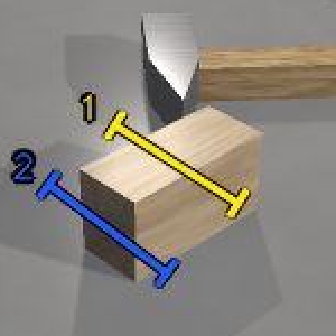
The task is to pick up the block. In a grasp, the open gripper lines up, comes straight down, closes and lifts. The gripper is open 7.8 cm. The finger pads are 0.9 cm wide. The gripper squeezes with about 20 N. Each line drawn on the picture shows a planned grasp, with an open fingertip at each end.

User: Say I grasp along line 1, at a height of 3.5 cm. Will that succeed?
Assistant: Yes
